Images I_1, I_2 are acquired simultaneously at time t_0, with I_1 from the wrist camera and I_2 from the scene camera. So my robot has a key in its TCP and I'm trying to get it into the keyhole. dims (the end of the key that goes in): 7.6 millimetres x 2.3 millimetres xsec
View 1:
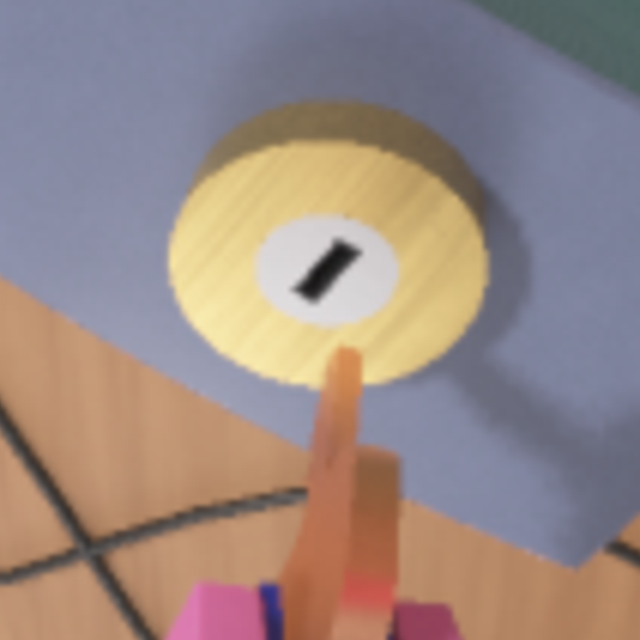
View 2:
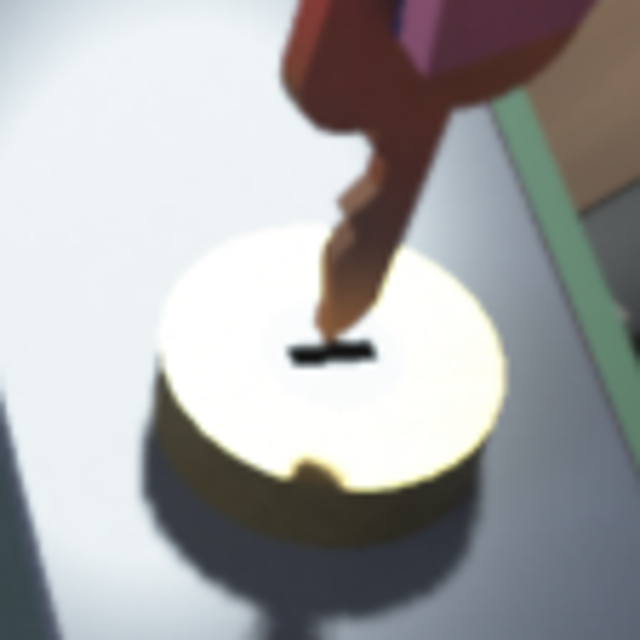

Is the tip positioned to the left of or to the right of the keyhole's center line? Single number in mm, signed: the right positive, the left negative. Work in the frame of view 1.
2.7

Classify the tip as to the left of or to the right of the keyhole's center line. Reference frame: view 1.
Right

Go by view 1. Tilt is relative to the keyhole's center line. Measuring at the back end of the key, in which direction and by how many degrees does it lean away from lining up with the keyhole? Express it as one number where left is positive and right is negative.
-2°

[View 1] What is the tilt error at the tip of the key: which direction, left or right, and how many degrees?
Left, 2°

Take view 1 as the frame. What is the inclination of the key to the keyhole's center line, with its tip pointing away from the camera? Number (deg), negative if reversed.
6

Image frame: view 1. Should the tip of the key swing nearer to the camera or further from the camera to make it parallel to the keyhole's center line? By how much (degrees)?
6° nearer

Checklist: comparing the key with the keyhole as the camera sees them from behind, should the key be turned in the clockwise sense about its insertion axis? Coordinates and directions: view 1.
Yes

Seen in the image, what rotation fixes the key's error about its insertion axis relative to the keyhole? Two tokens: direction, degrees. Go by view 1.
clockwise 17

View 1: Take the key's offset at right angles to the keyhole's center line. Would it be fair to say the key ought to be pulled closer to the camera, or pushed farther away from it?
pulled

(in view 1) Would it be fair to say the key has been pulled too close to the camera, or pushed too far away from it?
pushed
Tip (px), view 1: (340, 362)
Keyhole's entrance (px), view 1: (326, 271)
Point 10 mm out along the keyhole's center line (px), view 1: (315, 329)
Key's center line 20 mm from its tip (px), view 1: (327, 484)
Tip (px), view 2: (327, 330)
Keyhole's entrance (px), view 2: (332, 353)
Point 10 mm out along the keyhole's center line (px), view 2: (349, 279)
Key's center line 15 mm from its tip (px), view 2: (372, 209)
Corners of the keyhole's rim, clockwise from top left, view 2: (283, 345), (372, 337), (380, 362), (291, 369)
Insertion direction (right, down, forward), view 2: [-0.08, 0.73, 0.68]
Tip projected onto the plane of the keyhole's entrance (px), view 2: (312, 394)
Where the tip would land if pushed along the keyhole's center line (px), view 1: (348, 311)
